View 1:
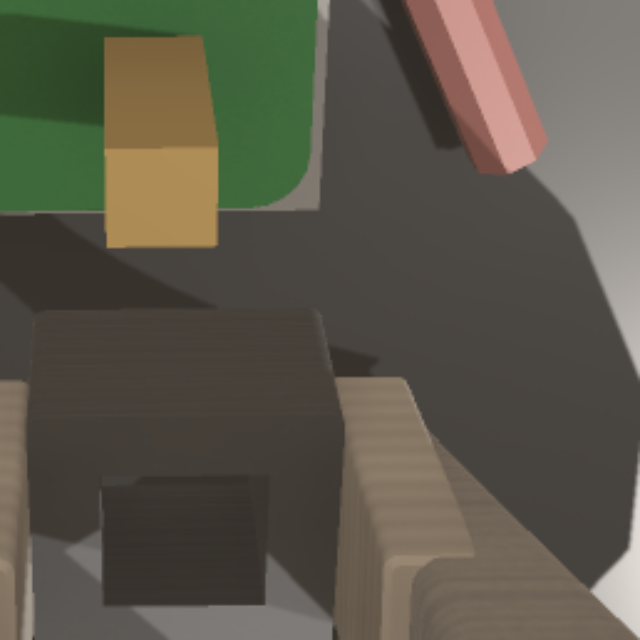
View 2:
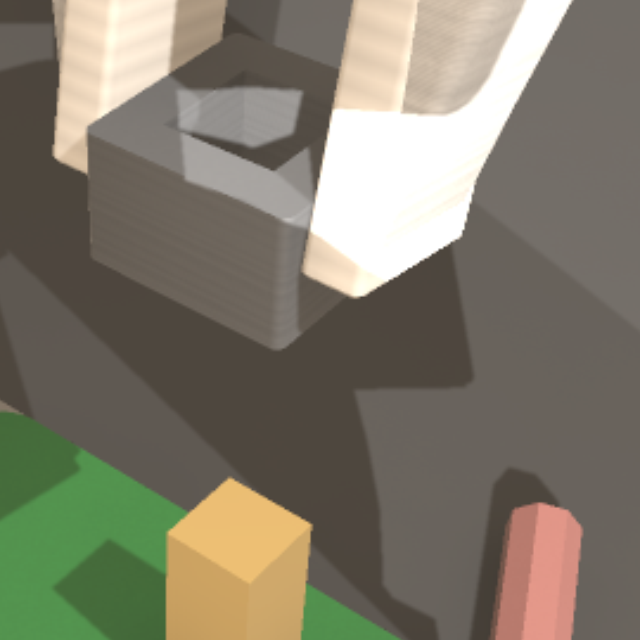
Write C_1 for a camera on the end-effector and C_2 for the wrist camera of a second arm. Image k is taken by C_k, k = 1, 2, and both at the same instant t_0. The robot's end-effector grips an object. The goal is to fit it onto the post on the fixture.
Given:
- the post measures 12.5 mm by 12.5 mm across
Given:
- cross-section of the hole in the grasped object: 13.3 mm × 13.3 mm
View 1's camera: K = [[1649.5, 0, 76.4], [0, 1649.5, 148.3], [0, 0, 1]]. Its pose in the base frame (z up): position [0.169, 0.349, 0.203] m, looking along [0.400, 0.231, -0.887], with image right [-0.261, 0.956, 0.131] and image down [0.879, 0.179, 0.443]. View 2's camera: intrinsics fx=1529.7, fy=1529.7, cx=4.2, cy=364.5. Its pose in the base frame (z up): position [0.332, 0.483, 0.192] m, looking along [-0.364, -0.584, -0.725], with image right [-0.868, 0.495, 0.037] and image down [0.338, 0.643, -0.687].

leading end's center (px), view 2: (252, 247)
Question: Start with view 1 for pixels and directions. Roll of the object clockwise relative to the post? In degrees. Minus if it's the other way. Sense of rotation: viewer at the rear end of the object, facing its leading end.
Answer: 0
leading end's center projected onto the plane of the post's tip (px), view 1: (159, 196)
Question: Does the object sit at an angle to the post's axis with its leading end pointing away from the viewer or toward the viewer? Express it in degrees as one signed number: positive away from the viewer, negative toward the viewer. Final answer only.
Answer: 0
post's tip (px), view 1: (161, 198)
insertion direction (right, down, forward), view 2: [0.07, 0.75, 0.65]
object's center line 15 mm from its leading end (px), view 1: (183, 536)
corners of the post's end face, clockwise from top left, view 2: (166, 533), (229, 477), (311, 524), (249, 583)
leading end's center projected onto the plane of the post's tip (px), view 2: (238, 526)
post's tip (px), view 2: (239, 528)
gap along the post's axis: 42.6 mm
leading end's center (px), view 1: (175, 424)
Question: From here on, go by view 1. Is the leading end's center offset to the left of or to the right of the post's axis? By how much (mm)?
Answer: left, 0.2 mm
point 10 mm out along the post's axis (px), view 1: (164, 243)
